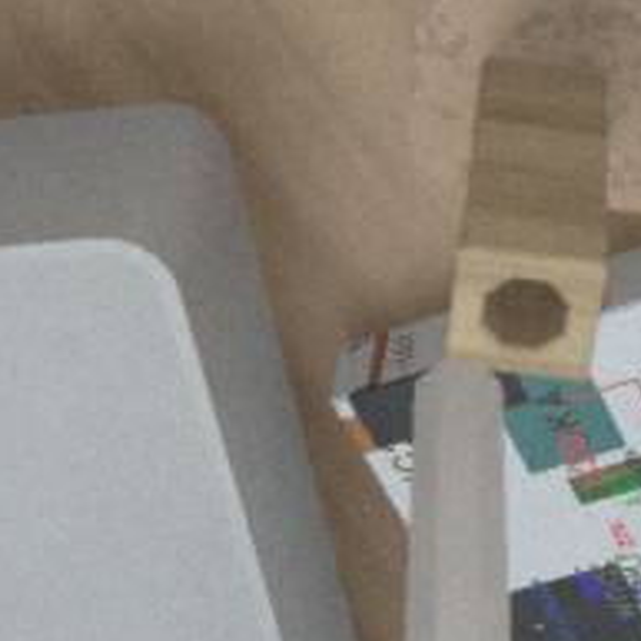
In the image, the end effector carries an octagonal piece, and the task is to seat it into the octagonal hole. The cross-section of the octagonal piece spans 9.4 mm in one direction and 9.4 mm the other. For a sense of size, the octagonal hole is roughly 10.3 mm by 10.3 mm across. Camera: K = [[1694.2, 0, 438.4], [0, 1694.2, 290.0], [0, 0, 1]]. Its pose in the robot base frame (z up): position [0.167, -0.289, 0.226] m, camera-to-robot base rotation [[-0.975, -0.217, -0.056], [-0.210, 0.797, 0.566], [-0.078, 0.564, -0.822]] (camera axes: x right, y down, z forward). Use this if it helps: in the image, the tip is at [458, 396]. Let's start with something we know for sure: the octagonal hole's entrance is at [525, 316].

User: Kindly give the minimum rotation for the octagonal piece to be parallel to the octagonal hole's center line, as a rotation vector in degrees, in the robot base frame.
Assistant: [-3, 3, 0]
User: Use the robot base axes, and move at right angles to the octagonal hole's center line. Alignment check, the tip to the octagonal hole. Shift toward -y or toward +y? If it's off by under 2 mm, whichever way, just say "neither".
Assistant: +y
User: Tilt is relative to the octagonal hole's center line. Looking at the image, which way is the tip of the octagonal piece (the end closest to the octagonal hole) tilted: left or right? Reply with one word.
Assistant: left
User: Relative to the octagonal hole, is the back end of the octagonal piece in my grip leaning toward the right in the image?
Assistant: Yes
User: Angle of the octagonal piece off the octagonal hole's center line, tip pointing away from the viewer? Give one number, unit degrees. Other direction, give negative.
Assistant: 2
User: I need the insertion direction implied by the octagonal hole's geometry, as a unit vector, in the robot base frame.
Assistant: [0.00, 0.00, -1.00]
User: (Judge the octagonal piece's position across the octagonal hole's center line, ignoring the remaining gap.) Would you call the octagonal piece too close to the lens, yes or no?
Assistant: Yes
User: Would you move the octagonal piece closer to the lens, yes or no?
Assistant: No
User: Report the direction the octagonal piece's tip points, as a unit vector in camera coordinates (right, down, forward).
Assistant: [0.01, -0.54, 0.84]
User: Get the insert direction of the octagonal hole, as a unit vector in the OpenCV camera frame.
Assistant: [0.08, -0.56, 0.82]
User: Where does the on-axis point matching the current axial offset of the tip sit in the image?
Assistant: [517, 437]
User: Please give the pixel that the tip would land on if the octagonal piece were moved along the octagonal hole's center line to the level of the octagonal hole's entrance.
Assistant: [471, 277]
